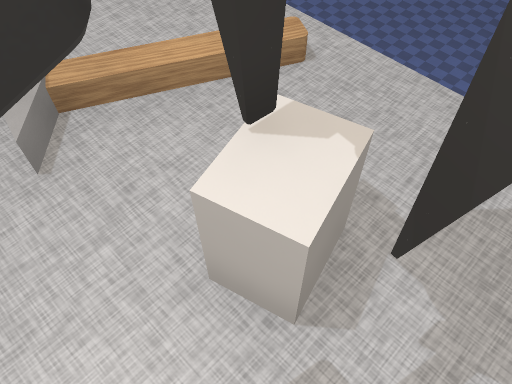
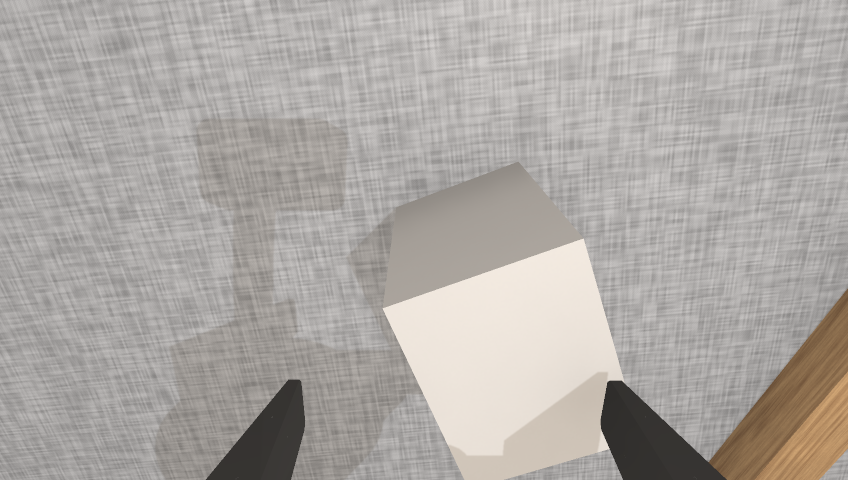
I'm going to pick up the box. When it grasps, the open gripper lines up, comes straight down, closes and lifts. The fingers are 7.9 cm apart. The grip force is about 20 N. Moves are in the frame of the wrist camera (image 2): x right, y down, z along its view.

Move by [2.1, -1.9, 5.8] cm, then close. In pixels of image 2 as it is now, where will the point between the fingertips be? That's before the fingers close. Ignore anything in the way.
[500, 301]

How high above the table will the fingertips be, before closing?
2.5 cm

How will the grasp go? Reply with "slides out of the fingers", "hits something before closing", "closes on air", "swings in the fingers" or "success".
success
